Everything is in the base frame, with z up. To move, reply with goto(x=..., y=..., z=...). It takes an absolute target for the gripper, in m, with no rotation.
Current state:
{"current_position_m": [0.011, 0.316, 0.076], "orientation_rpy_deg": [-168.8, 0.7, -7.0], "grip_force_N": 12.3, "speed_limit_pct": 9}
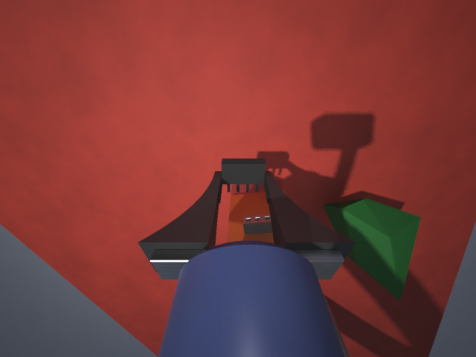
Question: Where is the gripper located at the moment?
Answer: [0.011, 0.316, 0.076]
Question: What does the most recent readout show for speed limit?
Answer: 9%
